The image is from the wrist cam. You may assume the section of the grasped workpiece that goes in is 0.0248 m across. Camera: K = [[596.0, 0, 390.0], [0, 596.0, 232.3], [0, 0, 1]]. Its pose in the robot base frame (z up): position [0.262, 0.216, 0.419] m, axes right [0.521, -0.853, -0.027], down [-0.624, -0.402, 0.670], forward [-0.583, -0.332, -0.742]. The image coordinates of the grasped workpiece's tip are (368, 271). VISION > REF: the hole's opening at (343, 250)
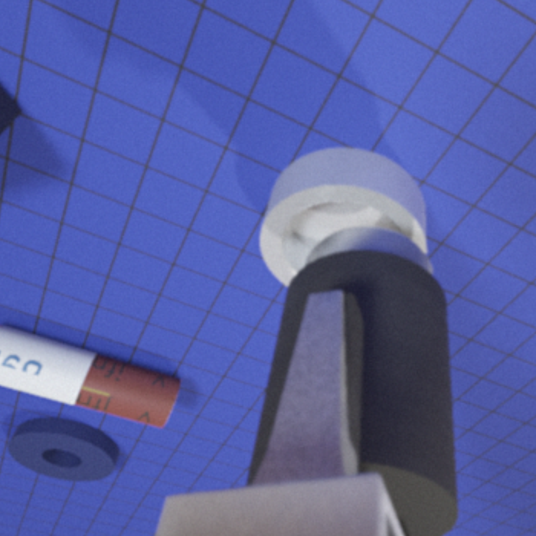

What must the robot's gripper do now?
Shift the grasped workpiece 5.5 mm to the left and 1.7 mm further from the camera. Then slide it straight in.
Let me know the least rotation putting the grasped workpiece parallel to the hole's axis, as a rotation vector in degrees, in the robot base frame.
[0, 0, 0]
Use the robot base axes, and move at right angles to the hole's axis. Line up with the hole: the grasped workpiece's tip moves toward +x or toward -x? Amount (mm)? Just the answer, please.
-x, 3.8 mm
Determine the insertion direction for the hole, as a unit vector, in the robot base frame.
[0.00, 0.00, -1.00]
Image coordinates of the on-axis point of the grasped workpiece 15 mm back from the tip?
(364, 332)
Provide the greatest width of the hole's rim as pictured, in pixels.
124 px
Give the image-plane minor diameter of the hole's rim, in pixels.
89 px
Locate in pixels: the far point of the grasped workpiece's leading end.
(364, 310)
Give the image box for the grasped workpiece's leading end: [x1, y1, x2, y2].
[308, 226, 429, 310]
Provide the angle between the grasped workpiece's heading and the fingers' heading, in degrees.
3 degrees
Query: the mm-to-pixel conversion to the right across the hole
4.9
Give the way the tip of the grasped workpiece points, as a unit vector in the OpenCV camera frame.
[0.03, -0.67, 0.74]
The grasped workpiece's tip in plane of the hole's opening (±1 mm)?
No
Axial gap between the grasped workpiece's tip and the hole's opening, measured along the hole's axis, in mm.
6.7 mm
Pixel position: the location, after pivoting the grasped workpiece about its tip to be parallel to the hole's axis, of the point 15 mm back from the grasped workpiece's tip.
(364, 332)
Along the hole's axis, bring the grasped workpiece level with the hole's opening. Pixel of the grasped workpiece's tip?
(370, 247)
